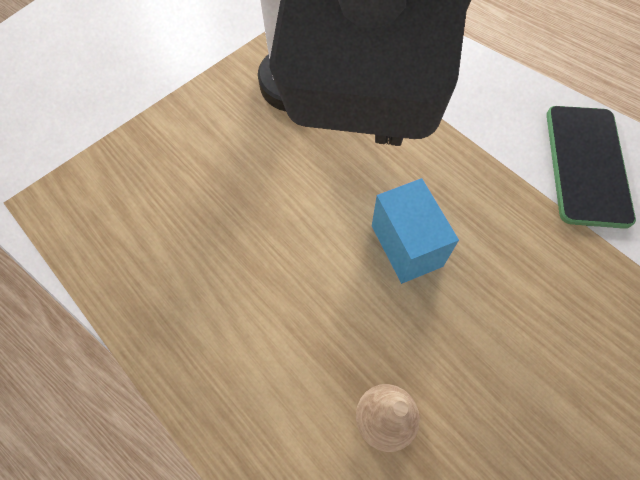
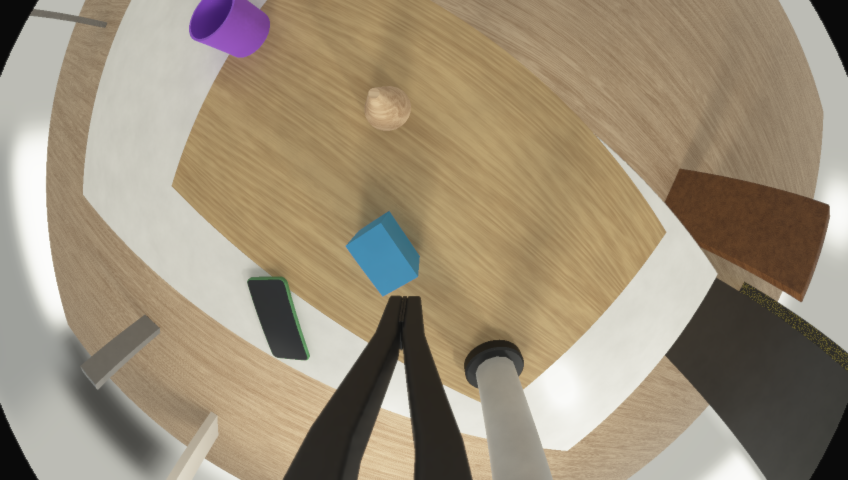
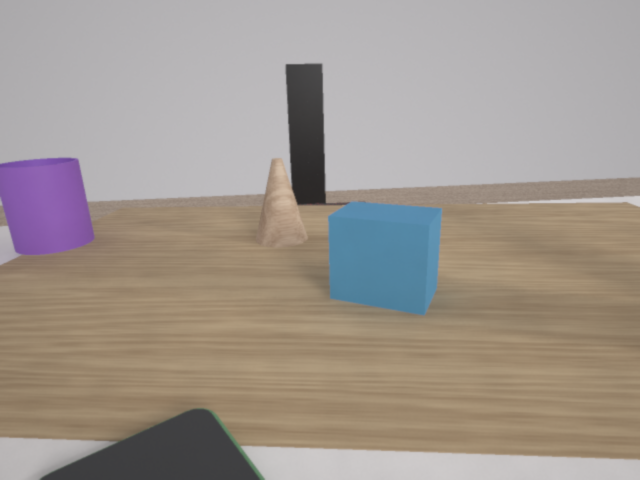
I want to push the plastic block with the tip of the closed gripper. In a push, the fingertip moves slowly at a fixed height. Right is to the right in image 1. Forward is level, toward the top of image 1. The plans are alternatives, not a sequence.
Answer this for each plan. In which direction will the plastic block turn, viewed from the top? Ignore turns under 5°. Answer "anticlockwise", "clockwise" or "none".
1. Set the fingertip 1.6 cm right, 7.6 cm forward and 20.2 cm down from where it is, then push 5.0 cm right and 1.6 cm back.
clockwise
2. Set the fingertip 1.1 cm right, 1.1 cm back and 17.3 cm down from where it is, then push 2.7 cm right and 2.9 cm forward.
anticlockwise
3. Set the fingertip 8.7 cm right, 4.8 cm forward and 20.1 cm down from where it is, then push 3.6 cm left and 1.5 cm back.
none
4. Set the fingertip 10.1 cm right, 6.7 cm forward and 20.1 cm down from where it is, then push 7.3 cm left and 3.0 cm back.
anticlockwise
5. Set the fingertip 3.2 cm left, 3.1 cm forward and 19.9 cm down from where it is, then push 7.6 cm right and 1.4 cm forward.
clockwise
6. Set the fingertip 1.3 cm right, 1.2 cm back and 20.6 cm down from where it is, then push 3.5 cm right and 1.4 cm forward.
anticlockwise
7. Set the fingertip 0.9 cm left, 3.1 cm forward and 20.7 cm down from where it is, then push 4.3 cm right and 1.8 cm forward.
clockwise
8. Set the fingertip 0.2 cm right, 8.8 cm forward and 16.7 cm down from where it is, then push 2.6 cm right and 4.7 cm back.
anticlockwise
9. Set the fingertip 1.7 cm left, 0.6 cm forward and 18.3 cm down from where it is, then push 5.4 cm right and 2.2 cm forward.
none
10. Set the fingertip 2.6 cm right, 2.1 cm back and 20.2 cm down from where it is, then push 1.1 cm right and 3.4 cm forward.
anticlockwise
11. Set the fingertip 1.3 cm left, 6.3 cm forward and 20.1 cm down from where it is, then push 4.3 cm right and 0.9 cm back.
clockwise
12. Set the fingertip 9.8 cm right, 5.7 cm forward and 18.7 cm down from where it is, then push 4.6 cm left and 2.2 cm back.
none
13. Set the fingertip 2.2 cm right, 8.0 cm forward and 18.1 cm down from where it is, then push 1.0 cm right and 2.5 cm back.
none
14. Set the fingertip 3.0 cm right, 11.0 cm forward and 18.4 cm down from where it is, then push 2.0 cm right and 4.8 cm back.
clockwise
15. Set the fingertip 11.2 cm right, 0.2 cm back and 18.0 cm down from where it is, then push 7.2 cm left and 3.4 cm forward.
clockwise
